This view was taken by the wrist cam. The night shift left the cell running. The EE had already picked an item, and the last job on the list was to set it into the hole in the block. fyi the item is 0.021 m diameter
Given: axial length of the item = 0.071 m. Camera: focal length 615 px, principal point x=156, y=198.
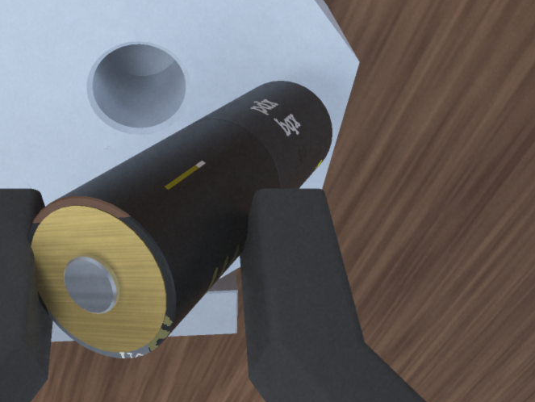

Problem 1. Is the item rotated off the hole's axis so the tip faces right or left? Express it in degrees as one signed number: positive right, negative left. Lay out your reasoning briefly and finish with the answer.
Tip at x=282, y=130
50 mm back along its center line: x=172, y=218
If it were straight, that would be at x=337, y=315
The difference has a component of 152.7 px left
At about 7.01 px/mm, that's 152.7 / 7.01 = 21.8 mm
Its rear end leans asin(21.8 / 50) = 26° that way, so its tip points right
Final answer: 26
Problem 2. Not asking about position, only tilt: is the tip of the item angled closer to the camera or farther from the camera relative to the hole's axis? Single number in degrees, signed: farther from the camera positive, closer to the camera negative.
20
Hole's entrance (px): x=139, y=90
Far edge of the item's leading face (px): x=278, y=177
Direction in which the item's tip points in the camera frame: [0.48, -0.34, 0.81]
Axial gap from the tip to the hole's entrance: 22.7 mm
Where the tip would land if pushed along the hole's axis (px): x=266, y=79
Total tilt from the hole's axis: 32 deg
